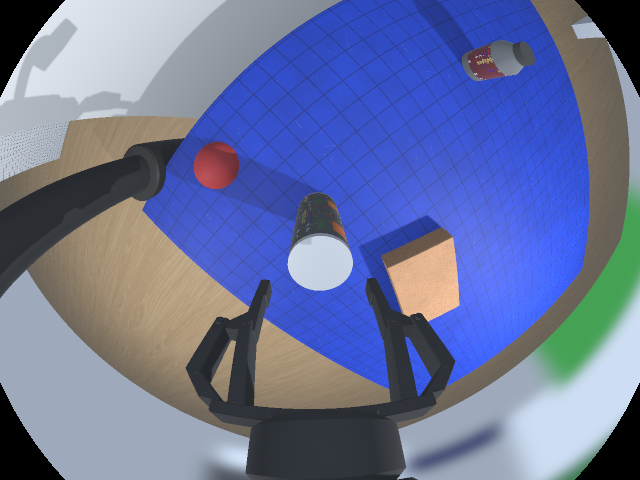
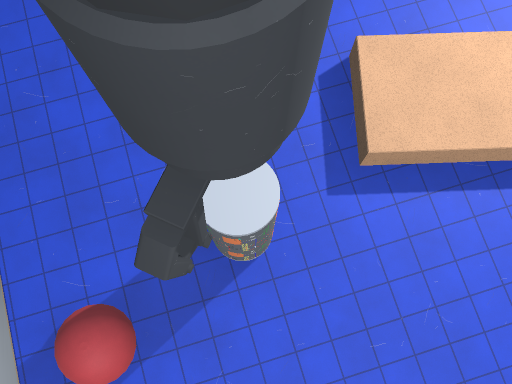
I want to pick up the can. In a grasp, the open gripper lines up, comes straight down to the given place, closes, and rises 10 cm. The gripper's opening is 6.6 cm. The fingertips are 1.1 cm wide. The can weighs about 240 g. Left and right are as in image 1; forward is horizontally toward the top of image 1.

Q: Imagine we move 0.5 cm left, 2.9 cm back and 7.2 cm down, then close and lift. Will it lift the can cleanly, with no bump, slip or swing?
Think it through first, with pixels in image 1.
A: Open fingertips: (281, 265) and (344, 264)
Their height above the table: 9.2 cm
Way in: clear.
The fingers overlap it by 4.2 cm from their tips.
They only catch its edge, so the first finger pushes it aside.
Answer: No

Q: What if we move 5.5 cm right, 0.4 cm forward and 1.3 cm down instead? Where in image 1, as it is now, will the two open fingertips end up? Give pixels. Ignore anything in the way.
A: (347, 269) and (427, 266)

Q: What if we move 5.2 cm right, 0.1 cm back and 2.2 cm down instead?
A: (343, 268) and (419, 265)

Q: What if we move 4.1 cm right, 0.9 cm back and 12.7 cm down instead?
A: (322, 225) and (375, 225)

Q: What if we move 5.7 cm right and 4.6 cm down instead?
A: (345, 252) and (414, 250)

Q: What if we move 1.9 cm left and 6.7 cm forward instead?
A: (228, 190) and (344, 187)

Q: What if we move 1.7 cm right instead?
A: (294, 286) and (388, 283)

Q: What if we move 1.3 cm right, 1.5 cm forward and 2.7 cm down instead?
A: (290, 247) and (376, 246)

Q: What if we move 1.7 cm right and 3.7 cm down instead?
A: (298, 258) and (376, 256)
